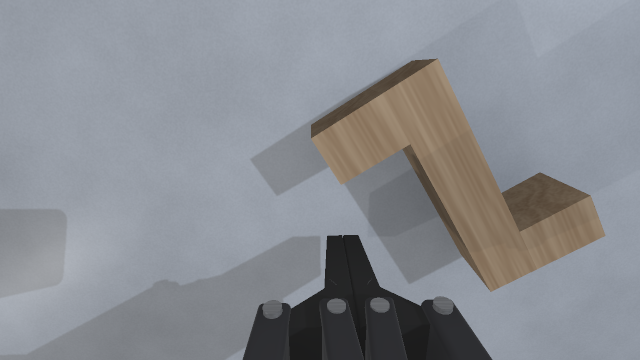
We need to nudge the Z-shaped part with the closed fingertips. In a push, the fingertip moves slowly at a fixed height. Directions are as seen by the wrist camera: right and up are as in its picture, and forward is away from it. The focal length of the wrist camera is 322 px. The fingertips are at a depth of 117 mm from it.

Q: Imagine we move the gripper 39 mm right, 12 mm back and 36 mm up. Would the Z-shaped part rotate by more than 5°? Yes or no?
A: Yes
